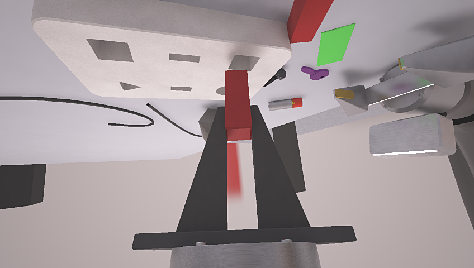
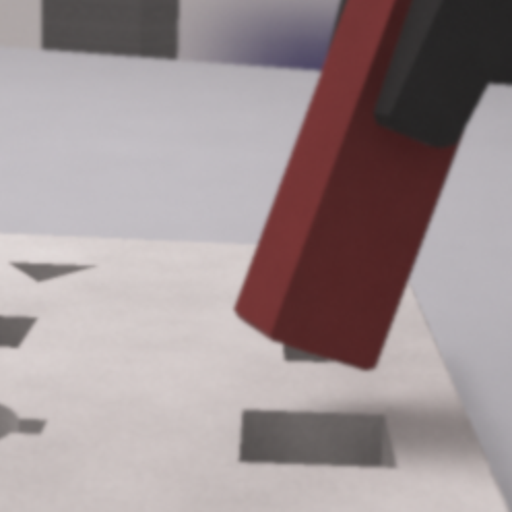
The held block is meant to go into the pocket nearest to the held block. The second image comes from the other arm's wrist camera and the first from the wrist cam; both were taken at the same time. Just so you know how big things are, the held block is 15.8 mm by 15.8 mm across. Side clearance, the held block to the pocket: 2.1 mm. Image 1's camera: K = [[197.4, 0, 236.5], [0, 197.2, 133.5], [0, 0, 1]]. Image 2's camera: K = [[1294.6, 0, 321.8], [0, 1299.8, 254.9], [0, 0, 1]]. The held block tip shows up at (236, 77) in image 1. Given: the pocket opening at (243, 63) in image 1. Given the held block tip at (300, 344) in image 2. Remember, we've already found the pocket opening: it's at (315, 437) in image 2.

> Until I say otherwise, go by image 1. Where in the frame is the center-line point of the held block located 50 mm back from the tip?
(238, 133)
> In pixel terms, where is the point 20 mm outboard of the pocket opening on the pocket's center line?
(246, 87)
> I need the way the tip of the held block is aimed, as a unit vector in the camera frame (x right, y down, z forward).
[-0.03, -0.85, 0.52]
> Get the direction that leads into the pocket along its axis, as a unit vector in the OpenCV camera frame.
[-0.10, -0.98, 0.20]
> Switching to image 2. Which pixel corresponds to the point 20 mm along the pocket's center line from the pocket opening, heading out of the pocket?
(323, 290)
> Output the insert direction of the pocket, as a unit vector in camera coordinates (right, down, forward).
[-0.05, 0.98, 0.21]
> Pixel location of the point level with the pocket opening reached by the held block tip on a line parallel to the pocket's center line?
(296, 420)
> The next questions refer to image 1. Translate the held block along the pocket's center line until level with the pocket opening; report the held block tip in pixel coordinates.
(235, 64)
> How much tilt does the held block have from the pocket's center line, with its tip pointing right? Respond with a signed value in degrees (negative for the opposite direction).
2
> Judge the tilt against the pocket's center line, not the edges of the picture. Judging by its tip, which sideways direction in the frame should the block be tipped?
Left
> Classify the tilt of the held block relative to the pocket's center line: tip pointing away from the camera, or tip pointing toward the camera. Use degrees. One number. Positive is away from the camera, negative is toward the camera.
20
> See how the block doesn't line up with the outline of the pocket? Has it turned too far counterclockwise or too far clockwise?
counterclockwise
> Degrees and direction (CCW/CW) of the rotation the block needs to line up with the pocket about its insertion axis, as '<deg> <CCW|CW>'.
18 CW
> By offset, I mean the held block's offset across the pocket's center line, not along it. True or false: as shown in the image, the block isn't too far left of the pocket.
False
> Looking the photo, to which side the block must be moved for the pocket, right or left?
Right
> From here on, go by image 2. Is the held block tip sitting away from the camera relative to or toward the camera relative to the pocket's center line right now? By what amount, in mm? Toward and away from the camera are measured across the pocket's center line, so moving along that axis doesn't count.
Away, 6.0 mm
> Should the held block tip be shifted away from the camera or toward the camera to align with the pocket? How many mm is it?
Toward, 6.0 mm
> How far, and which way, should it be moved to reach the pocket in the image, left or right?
2.7 mm right
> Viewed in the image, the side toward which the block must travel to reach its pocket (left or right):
Right
